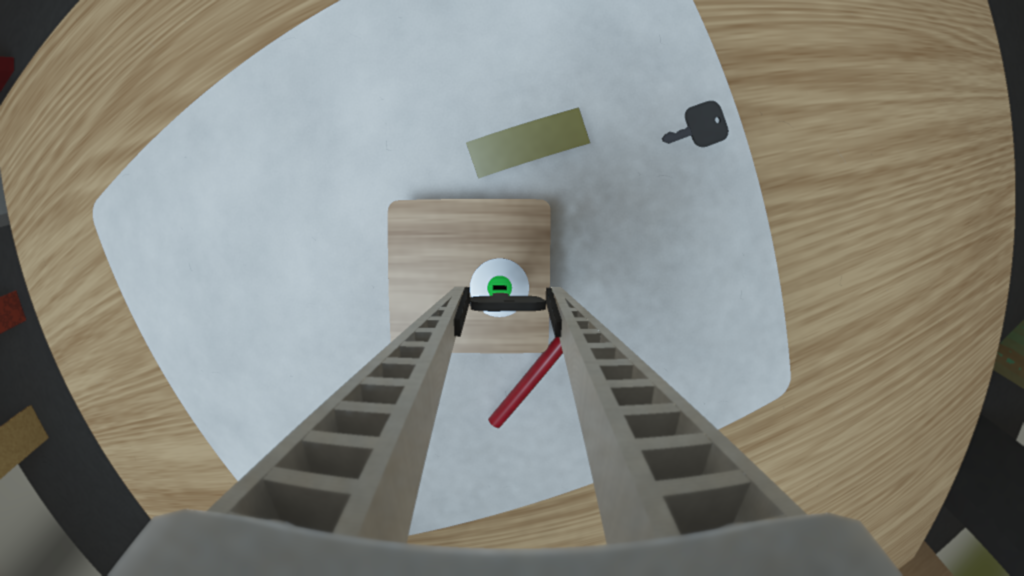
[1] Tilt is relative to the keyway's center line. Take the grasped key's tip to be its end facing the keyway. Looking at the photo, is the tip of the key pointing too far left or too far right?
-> It's pointing too far left.
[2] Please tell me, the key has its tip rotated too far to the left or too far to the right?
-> Too far to the left.
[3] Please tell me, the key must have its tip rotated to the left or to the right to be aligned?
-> To the right.
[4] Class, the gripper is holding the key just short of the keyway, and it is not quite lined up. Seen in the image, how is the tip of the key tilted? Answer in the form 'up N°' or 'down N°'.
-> down 2°
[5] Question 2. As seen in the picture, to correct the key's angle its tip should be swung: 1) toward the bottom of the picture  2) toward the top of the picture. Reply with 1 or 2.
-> 2
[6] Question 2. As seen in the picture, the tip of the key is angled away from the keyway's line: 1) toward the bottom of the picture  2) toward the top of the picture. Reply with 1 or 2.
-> 1
